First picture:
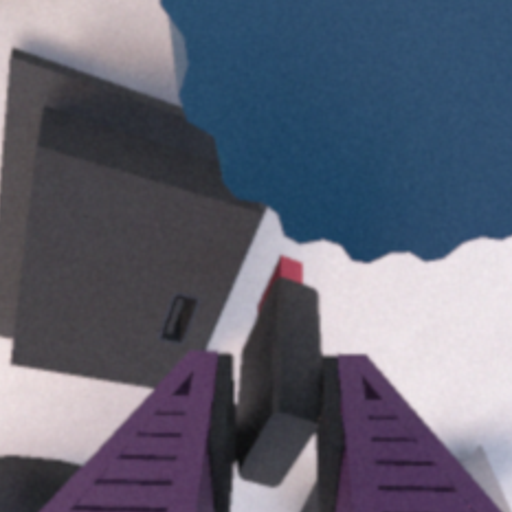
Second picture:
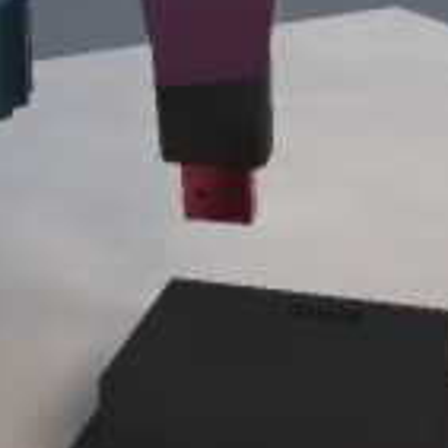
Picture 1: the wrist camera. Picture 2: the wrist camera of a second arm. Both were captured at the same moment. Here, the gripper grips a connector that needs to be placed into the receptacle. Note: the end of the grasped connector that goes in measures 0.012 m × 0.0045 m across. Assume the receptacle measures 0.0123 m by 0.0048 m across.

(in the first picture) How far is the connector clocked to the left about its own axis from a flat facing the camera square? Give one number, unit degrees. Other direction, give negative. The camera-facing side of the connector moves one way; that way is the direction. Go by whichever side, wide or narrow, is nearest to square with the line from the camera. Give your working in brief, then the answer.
Across its tip, its midline runs from x=268, y=280 to x=290, y=288
Square to the camera, that would run from x=267, y=284 to x=291, y=284
So it's rolled about 21° to the right
So: -21

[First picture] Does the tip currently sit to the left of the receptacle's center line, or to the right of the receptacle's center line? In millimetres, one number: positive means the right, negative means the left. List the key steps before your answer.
Tip at x=279, y=284, receptacle at x=178, y=319
Gap along the axis ≈ 10.2 mm
Pushed straight in, it lands at x=271, y=252
Its miss has a component of 101.8 px to the right
Scale that way ≈ 4.88 px/mm
Offset = 101.8 / 4.88 = 20.9 mm
So: 20.9

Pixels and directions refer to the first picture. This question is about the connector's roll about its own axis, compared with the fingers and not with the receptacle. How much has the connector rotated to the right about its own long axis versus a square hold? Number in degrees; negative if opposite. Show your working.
Across its tip, its midline runs from x=268, y=280 to x=290, y=288
Square in the fingers, that would run from x=267, y=284 to x=291, y=284
So it's rolled about 21° to the right
So: 21

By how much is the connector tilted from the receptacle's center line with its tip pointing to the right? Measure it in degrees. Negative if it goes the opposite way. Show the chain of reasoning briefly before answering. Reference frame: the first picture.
Tip at x=279, y=284
30 mm back along its center line: x=277, y=393
If it were straight, that would be at x=309, y=403
The difference has a component of 31.3 px to the left
At about 6.44 px/mm, that's 31.3 / 6.44 = 4.9 mm
Its rear end leans asin(4.9 / 30) = 9° that way, so its tip points to the right
So: 9

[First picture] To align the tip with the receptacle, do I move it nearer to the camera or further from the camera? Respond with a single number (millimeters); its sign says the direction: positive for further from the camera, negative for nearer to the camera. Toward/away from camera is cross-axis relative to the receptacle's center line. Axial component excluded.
13.1

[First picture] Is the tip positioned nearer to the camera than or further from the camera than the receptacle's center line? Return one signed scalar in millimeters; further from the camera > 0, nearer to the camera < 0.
-13.1

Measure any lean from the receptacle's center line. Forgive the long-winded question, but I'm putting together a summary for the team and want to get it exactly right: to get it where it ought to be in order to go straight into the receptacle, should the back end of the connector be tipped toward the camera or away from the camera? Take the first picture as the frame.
Away
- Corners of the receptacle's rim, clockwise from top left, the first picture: x=175, y=294, x=198, y=299, x=181, y=342, x=160, y=338
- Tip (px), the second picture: x=220, y=216
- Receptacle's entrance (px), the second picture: x=324, y=314
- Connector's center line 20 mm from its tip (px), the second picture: x=214, y=113
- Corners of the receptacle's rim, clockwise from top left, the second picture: x=290, y=304, x=363, y=313, x=358, y=325, x=284, y=316
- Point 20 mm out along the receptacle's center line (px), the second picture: x=329, y=200
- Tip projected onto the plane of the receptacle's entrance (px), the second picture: x=220, y=270

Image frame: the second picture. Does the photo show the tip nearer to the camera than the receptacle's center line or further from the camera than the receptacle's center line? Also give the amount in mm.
Further, 17.0 mm
